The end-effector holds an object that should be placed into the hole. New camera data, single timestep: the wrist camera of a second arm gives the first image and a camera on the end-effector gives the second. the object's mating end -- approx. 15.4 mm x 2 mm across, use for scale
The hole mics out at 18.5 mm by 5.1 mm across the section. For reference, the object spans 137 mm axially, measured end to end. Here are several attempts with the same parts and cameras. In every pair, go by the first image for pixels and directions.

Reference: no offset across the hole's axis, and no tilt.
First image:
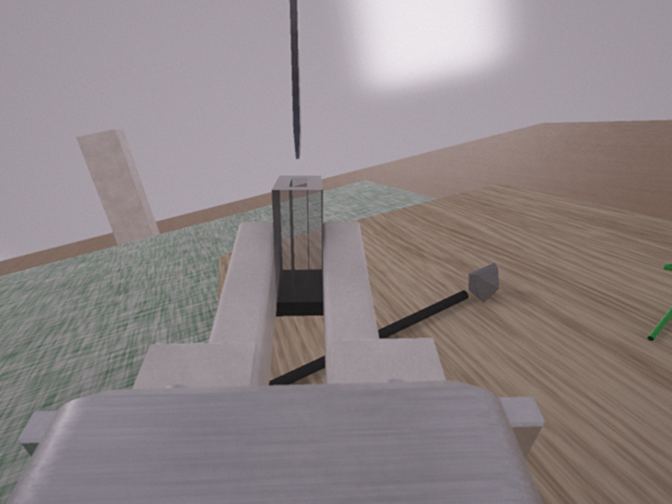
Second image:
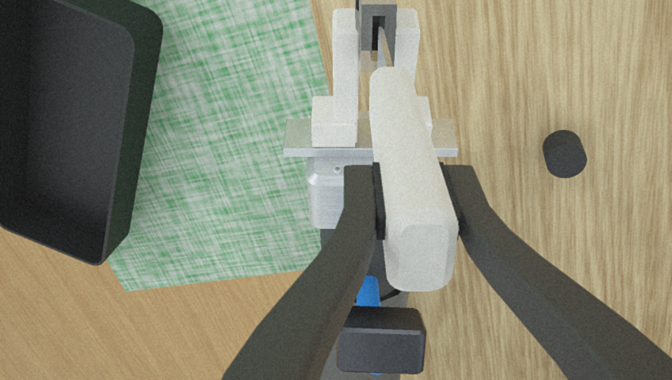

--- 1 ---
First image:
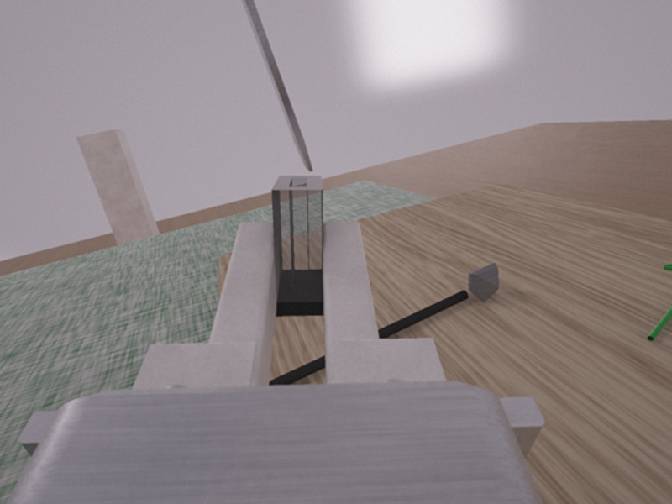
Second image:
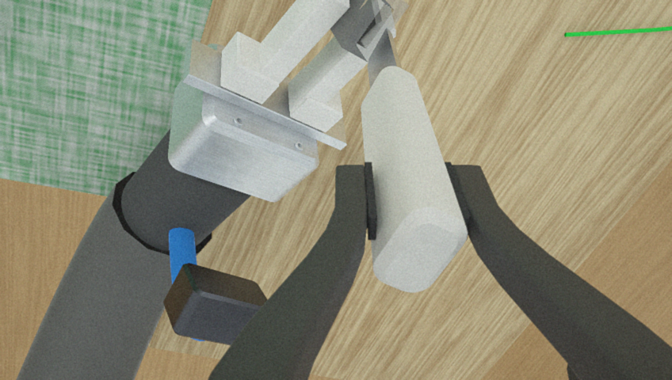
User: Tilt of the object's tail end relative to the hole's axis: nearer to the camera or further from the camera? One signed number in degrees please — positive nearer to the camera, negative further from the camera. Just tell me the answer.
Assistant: 0.3
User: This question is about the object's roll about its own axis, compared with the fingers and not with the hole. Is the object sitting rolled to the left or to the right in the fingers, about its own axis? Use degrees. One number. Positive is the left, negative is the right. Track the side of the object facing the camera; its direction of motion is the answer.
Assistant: 27.8
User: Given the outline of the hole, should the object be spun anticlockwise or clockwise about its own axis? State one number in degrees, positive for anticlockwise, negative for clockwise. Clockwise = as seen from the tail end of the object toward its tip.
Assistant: -6.9
